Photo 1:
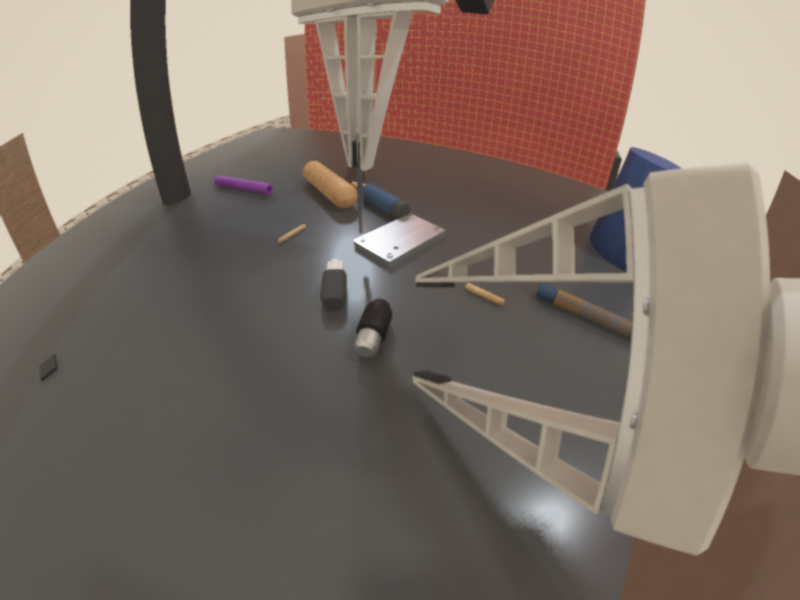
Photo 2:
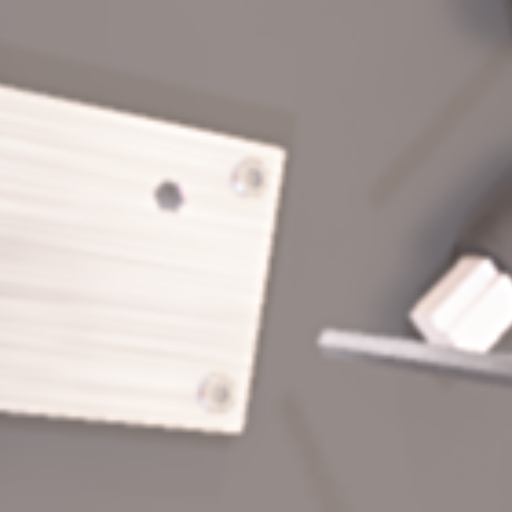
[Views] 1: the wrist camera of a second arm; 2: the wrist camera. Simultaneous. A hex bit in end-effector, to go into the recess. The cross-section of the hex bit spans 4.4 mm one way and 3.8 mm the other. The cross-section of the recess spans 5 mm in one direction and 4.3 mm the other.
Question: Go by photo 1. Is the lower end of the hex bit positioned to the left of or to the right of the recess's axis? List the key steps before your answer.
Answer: Tip at (361, 232), recess at (395, 247)
Gap along the axis ≈ 16.2 mm
Pushed straight in, it lands at (362, 249)
Its miss has a component of 33.3 px left
Scale that way ≈ 1.19 px/mm
Offset = 33.3 / 1.19 = 28.0 mm
So: left

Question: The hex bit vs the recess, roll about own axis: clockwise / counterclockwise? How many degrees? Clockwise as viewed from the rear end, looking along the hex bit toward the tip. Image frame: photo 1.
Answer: Hard to tell from this view: probably between 0 deg and 31 deg counterclockwise. A closer look or another angle would help.

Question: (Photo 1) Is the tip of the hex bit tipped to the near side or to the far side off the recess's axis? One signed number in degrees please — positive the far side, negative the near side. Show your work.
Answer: If it were straight, the hex bit would be seen about 59° from end-on
It's seen about 59° from end-on
Its rear end leans 59 - 59 = 0°
So: 0
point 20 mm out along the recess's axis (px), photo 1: (396, 227)
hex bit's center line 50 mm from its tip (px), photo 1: (359, 175)
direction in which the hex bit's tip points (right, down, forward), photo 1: [-0.03, 0.74, 0.67]
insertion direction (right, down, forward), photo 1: [-0.03, 0.74, 0.67]
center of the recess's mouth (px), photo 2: (170, 196)
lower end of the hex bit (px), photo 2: (330, 342)
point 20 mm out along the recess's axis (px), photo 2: (232, 196)
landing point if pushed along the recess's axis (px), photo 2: (277, 334)

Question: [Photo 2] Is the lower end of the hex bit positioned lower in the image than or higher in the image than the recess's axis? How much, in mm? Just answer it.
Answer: lower, 19.5 mm

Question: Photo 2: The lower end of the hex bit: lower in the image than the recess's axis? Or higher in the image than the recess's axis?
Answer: lower
